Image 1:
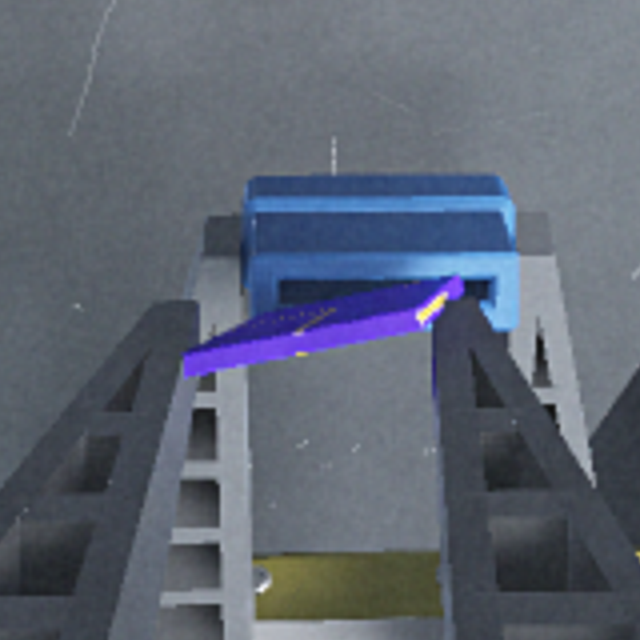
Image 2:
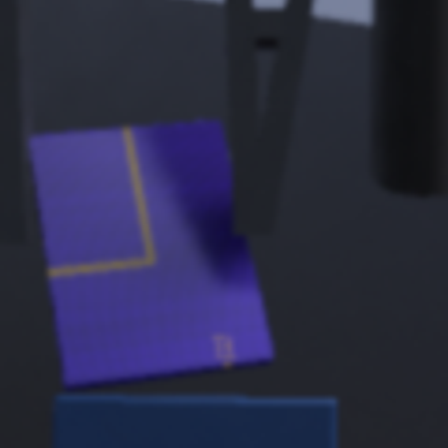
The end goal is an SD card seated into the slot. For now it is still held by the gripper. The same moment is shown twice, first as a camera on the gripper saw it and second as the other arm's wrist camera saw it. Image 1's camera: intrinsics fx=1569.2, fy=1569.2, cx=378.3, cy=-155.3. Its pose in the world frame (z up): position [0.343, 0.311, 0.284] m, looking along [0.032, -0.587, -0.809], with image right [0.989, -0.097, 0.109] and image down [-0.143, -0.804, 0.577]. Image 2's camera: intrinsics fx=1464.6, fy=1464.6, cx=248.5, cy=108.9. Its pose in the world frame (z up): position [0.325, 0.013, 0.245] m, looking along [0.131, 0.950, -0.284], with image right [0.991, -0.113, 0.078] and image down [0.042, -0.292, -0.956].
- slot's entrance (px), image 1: [384, 293]
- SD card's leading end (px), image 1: [360, 303]
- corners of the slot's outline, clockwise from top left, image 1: [277, 282], [491, 280], [491, 305], [277, 307]
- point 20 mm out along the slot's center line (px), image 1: [395, 374]
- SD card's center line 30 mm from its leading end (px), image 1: [303, 340]
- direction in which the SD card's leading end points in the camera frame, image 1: [0.17, 0.16, 0.97]
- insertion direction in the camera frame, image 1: [-0.05, -0.14, 0.99]
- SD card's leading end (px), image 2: [171, 375]
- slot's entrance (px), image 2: [196, 397]
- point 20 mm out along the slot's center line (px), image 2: [200, 222]
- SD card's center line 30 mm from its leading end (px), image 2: [127, 145]
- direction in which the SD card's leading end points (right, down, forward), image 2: [0.20, 0.86, -0.47]
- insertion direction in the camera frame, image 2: [-0.02, 0.98, -0.19]
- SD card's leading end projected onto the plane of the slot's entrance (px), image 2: [170, 397]
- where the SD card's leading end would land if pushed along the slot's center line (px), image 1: [359, 294]

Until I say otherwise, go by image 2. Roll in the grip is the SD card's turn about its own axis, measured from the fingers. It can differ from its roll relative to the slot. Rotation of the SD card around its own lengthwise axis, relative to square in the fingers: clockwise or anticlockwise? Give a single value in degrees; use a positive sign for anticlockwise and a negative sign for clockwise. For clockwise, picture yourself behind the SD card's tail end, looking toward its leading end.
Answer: +12

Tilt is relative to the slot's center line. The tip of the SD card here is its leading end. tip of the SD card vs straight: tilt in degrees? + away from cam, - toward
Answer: -18°

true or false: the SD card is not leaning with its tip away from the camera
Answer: true

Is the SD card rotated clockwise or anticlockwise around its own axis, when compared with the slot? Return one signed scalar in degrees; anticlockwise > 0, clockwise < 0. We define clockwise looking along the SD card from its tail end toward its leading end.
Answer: +14

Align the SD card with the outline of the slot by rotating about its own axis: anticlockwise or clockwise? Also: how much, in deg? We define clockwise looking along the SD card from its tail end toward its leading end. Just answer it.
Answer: clockwise, 14°

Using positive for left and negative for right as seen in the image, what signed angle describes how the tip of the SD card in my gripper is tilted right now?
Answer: -12°

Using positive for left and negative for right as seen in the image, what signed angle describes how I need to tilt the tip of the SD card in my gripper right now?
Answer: 12°
